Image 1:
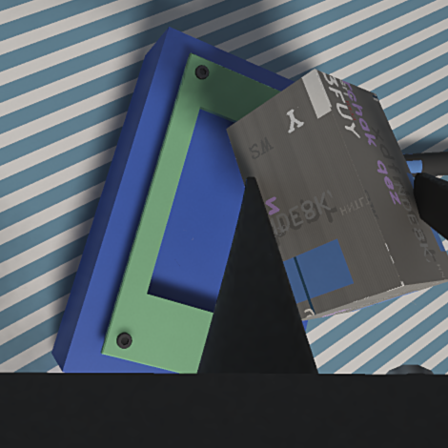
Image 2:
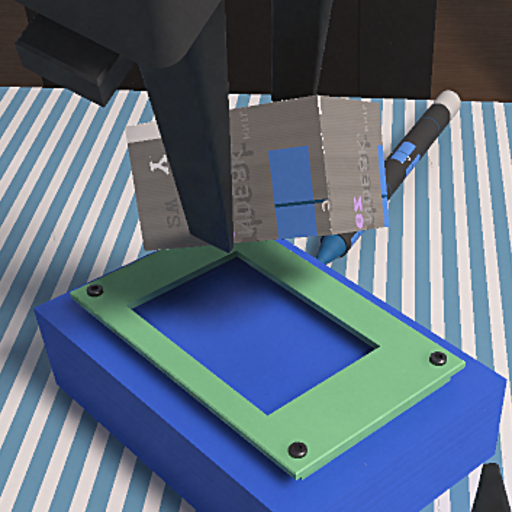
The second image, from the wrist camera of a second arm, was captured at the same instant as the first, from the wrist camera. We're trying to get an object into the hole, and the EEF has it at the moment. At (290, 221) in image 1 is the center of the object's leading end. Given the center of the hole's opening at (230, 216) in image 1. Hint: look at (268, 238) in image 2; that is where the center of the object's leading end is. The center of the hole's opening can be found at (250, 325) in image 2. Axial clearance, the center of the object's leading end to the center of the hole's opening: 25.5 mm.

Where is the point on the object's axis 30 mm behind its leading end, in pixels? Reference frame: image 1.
(380, 178)

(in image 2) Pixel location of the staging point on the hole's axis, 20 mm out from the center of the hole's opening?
(244, 267)

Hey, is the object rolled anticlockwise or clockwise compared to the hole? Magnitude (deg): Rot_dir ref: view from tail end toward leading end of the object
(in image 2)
anticlockwise, 21.6°

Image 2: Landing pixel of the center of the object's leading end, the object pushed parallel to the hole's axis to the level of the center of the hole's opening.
(273, 313)

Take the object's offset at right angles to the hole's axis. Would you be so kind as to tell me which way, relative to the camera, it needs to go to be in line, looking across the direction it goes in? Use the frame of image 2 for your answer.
Toward the camera

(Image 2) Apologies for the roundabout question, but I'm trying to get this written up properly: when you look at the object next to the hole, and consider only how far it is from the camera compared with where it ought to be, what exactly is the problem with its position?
It's too far from the camera

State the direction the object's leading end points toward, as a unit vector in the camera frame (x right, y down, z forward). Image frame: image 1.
[-0.65, 0.42, 0.63]

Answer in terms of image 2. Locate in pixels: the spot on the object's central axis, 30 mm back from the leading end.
(254, 123)

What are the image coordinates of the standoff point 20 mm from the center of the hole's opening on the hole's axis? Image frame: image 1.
(257, 212)

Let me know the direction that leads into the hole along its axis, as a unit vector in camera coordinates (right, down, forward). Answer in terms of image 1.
[-0.32, 0.11, 0.94]

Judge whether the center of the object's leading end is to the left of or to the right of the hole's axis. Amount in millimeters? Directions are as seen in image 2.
right, 7 mm

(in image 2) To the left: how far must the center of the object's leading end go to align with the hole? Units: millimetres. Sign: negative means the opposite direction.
+7

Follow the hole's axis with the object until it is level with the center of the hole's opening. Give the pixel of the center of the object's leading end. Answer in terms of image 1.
(251, 224)

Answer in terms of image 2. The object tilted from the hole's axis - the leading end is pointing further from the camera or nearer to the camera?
nearer

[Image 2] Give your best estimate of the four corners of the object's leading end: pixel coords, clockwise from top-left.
(144, 251), (216, 242), (389, 226), (332, 234)

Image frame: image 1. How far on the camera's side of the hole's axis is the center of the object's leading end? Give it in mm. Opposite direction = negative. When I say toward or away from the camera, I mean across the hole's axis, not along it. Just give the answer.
-8

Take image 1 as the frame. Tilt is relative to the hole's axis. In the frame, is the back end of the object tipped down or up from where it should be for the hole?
up

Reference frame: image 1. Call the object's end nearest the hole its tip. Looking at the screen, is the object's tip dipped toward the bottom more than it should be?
Yes

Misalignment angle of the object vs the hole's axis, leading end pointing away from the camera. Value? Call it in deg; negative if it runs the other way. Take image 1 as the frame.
-27.1

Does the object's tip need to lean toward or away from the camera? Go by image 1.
It needs to lean away from the camera.
